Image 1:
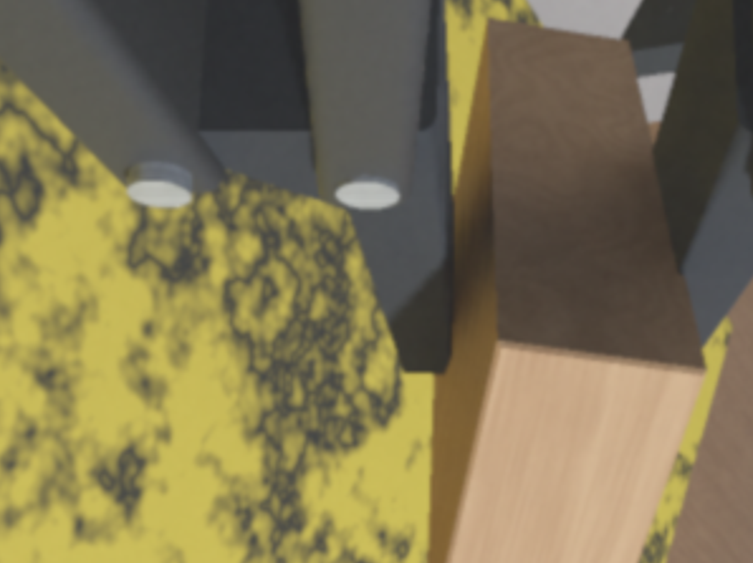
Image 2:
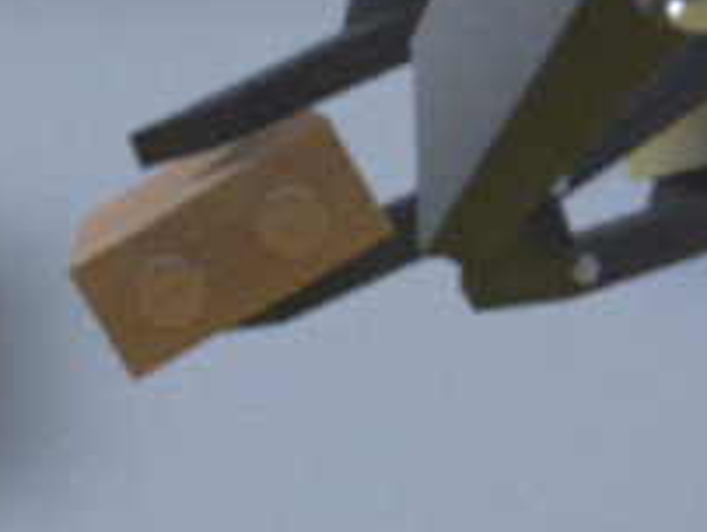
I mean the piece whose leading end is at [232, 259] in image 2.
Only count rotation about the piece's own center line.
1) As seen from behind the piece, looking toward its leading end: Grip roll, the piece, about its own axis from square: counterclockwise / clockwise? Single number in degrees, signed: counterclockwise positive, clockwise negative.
-10
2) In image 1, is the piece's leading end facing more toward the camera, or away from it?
Away
